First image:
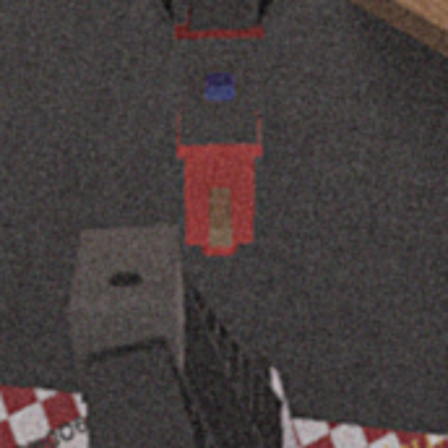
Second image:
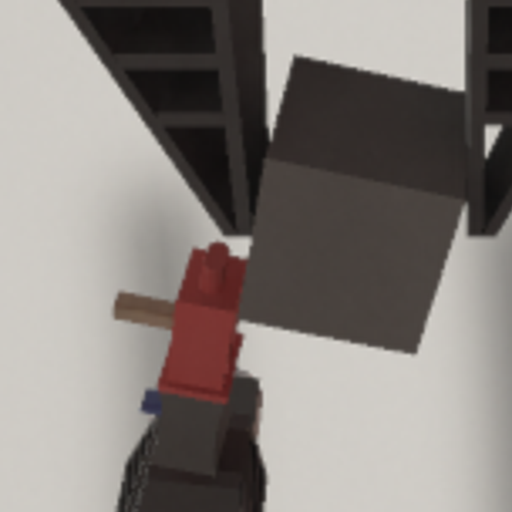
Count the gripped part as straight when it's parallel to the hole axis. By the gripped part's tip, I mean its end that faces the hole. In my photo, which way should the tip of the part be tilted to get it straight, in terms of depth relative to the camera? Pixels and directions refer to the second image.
Away from the camera
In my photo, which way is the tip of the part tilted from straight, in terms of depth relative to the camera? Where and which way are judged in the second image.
Toward the camera
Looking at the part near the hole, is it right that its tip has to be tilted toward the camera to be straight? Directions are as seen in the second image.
No
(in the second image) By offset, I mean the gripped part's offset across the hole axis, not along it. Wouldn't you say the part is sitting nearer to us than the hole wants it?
No
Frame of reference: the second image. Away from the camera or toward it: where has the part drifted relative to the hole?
Away from it
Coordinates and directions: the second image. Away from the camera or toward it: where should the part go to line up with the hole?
Toward it
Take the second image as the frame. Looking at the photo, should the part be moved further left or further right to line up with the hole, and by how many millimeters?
Further right, 10.6 mm
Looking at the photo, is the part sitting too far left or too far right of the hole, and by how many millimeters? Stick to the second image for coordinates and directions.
Too far left, 10.6 mm
